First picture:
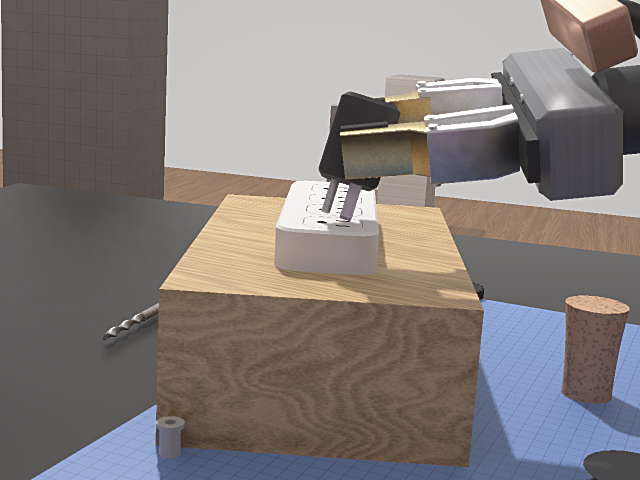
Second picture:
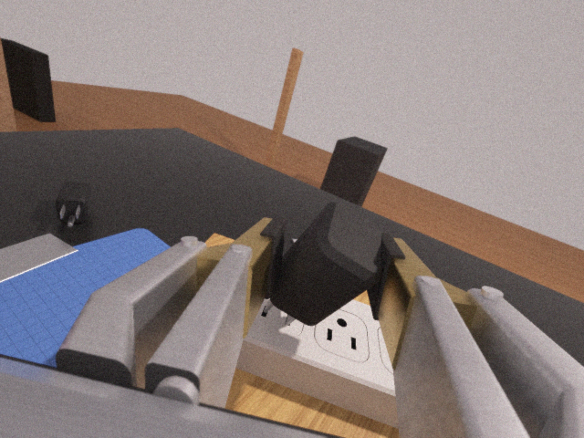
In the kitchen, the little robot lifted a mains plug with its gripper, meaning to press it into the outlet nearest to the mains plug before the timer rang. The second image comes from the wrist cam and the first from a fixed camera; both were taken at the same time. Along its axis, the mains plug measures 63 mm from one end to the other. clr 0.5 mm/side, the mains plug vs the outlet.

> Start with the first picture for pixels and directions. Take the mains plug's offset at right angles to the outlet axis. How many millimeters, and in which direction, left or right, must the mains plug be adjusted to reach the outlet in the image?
1.4 mm, left
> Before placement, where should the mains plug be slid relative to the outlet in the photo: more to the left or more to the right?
It should be slid more to the left.
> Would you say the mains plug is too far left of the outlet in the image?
No
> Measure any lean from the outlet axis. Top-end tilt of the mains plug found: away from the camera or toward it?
The top end is tilted 16° away from the camera.
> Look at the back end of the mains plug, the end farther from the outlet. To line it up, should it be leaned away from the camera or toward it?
Toward it
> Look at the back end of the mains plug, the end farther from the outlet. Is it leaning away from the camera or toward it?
Away
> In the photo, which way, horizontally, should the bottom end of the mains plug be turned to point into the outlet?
Right
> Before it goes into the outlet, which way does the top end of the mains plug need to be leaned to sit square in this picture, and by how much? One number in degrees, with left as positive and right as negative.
14°
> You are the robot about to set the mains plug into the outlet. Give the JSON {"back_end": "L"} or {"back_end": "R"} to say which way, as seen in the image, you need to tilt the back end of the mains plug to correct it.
{"back_end": "L"}
